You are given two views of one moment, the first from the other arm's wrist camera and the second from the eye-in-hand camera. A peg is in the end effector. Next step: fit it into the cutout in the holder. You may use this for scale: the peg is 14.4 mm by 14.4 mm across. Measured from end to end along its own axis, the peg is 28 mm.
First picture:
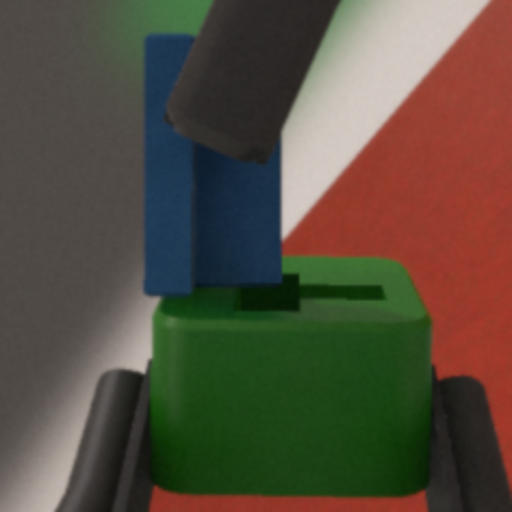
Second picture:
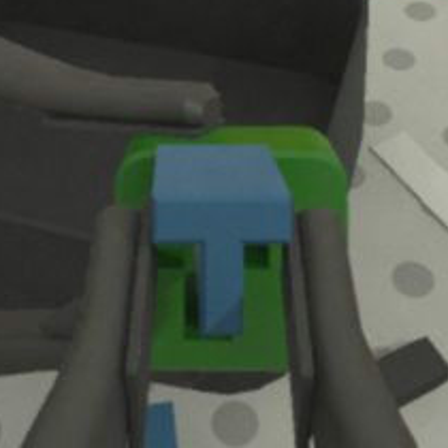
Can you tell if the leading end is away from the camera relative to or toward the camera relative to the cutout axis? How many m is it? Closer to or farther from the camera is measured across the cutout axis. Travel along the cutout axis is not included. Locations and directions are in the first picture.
0.001 m away
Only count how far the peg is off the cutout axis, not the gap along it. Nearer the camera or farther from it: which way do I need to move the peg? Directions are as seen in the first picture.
Nearer the camera.
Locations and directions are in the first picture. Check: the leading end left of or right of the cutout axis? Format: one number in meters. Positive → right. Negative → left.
-0.010
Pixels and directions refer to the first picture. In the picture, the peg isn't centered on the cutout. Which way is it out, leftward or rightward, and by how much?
Leftward, 10 mm
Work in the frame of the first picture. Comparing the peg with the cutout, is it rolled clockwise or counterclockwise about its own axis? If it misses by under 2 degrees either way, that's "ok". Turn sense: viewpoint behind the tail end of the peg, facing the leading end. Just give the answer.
ok
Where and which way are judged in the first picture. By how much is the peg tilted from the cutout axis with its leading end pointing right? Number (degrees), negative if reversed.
+1
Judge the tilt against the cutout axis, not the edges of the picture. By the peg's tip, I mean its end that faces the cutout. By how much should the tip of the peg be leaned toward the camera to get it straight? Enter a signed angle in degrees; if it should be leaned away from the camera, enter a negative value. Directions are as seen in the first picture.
-2°
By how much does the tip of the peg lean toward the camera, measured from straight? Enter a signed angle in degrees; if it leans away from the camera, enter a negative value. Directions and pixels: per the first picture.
2°
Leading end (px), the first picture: (217, 284)
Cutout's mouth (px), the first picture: (310, 291)
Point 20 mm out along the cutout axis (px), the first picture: (313, 113)
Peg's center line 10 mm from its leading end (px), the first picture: (217, 195)
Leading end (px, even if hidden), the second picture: (212, 199)
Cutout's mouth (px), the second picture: (207, 278)
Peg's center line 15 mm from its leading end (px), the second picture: (216, 231)
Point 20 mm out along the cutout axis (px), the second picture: (205, 339)
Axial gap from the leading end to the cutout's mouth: 0.001 m
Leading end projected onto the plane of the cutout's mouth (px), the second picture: (212, 198)
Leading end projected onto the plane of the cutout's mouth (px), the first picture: (217, 288)
